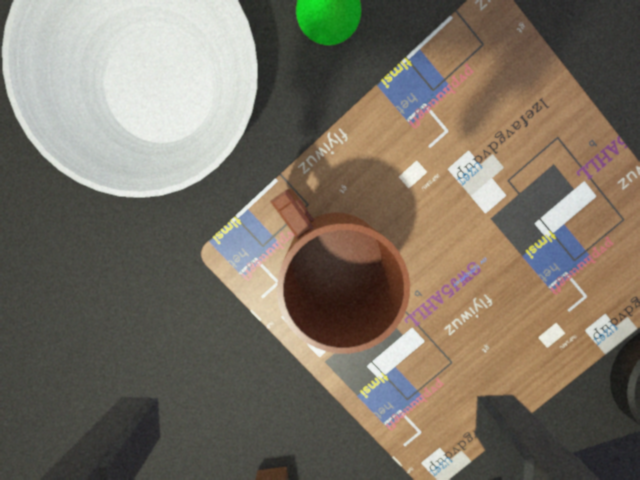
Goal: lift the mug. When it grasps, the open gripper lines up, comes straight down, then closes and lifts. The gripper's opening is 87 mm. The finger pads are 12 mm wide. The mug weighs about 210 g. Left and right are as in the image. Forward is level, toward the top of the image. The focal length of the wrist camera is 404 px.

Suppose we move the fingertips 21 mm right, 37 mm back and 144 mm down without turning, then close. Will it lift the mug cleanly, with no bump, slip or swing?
No.

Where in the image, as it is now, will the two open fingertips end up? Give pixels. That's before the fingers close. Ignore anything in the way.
(282, 341) and (417, 340)

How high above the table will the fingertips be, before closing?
66 mm

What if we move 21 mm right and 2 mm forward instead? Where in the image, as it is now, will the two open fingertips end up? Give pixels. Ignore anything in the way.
(237, 409) and (552, 407)

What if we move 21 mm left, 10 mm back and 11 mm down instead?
(106, 424) and (390, 423)

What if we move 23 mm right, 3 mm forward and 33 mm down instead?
(259, 355) and (502, 353)
